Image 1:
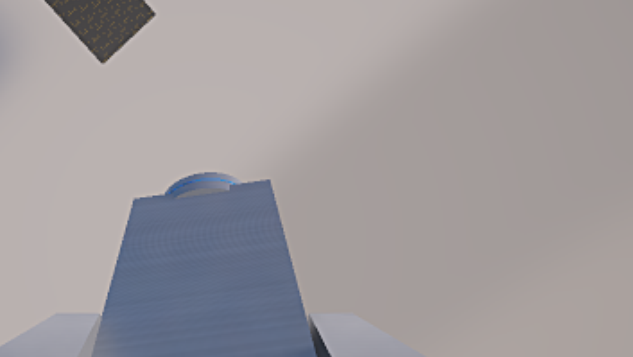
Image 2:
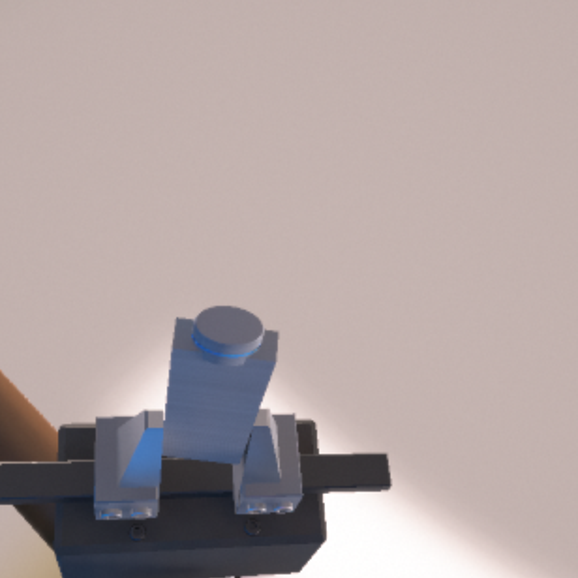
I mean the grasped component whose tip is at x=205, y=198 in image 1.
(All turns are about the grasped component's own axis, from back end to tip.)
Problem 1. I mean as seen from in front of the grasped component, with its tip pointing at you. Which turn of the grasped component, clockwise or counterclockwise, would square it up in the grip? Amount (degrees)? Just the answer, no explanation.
8° counterclockwise
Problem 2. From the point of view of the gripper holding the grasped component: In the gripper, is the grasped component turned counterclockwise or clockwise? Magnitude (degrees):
8° counterclockwise
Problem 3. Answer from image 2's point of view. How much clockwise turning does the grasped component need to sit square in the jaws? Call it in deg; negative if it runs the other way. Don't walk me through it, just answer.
-8
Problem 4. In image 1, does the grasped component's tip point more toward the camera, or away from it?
away
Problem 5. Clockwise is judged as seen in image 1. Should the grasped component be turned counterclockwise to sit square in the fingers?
no
